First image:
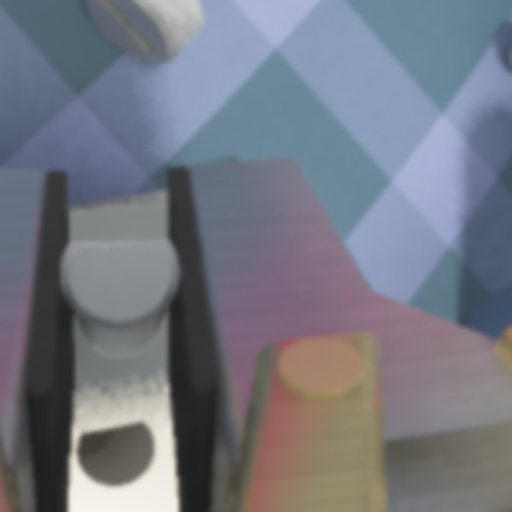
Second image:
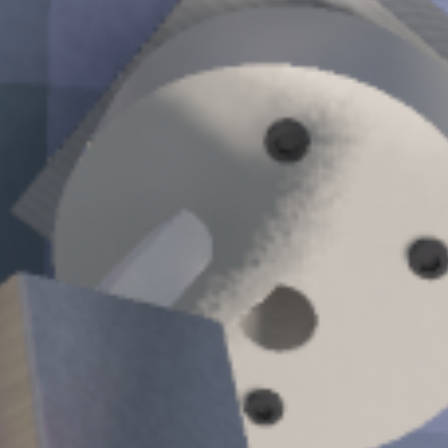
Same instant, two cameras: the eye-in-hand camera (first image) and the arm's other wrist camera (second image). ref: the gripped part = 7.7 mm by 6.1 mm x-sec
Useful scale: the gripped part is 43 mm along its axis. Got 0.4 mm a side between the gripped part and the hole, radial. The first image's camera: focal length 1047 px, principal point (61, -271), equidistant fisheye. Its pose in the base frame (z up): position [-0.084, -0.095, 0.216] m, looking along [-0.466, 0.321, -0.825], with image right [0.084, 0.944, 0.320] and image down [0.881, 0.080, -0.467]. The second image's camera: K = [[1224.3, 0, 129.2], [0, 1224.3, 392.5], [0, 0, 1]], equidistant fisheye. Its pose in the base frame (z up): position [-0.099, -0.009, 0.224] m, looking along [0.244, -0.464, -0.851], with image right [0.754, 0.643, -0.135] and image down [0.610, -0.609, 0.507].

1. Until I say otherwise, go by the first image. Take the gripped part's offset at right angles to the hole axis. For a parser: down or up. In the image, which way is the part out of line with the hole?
up
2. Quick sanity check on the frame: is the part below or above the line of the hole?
Above
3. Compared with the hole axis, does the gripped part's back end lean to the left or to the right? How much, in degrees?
14° left
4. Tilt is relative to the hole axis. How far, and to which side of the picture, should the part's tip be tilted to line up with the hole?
14° to the left
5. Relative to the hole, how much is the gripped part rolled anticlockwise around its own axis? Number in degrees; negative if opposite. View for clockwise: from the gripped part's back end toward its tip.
-9
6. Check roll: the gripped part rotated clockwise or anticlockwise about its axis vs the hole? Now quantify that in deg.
9° clockwise
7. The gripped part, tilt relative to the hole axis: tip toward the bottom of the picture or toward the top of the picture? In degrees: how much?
9° down
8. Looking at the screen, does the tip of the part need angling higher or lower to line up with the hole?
Higher
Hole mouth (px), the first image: (116, 449)
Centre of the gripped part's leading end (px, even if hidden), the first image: (120, 324)
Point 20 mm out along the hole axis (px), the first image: (173, 487)
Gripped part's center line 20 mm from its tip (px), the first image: (120, 305)
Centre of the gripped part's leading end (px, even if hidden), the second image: (180, 236)
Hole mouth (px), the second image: (276, 319)
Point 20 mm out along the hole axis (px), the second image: (252, 434)
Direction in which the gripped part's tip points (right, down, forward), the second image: [0.48, -0.58, 0.66]
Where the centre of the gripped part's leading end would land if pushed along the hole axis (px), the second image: (184, 227)
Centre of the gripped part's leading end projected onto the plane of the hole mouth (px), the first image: (115, 322)
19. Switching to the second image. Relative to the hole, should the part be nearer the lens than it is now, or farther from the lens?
Farther
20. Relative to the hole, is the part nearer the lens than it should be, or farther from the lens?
Nearer
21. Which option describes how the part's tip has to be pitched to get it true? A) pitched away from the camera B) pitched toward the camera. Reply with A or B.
A
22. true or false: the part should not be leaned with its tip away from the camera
false
